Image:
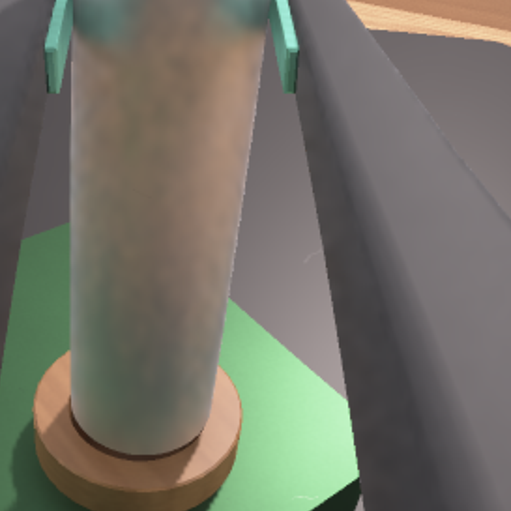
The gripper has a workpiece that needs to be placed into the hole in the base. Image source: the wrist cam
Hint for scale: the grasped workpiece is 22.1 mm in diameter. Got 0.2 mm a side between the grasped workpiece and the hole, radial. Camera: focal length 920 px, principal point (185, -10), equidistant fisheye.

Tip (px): (141, 399)
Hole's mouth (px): (138, 406)
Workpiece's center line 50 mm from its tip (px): (160, 146)
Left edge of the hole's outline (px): (68, 400)
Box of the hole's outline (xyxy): [68, 355, 208, 461]
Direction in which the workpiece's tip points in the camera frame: [-0.08, 0.90, 0.44]
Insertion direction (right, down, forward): [-0.07, 0.90, 0.42]
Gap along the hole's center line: 3.5 mm
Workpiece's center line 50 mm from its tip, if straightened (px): (158, 141)
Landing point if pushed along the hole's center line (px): (140, 412)

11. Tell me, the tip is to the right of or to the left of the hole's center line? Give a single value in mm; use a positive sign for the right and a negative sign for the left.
0.4

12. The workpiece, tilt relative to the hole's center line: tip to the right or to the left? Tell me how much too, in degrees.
0°

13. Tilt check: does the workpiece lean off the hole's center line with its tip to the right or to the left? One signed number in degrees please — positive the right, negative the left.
0

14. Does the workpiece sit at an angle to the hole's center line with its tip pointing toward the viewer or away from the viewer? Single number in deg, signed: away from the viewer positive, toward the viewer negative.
1

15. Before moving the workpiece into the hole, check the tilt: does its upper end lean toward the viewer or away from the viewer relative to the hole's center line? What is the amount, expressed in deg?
Toward, 1°

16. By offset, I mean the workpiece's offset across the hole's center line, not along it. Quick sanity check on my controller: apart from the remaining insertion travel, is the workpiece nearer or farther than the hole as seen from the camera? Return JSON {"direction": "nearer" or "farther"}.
{"direction": "nearer"}
